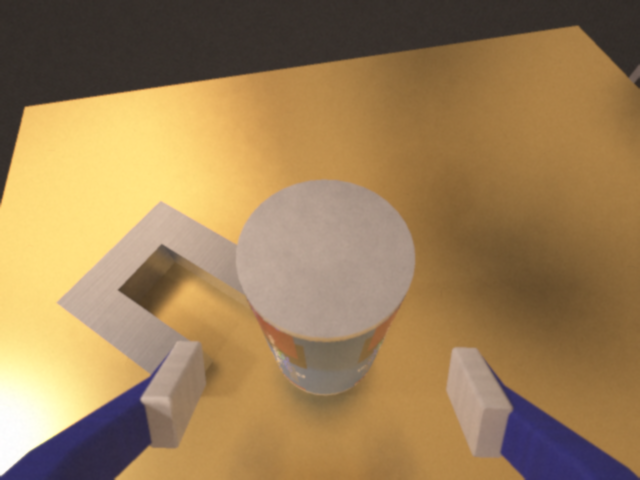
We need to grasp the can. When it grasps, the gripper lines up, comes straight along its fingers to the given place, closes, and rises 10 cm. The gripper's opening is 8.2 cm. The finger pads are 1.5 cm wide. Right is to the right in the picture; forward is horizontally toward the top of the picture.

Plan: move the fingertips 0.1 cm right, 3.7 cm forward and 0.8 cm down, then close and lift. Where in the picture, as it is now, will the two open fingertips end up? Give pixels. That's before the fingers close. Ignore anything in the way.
(225, 273) and (428, 277)

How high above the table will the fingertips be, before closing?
10.5 cm

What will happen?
It's held firmly, and lifts cleanly.

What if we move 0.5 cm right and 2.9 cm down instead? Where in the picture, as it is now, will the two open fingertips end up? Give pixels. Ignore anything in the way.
(235, 380) and (440, 385)

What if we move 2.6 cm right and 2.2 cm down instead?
(285, 376) and (499, 381)

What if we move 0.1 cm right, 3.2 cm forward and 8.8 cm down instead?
(255, 341) and (397, 344)

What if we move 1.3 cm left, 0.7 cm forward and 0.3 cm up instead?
(166, 340) and (408, 345)

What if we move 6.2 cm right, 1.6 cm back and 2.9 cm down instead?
(379, 423) and (598, 429)

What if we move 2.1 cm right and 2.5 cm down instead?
(275, 377) and (485, 383)
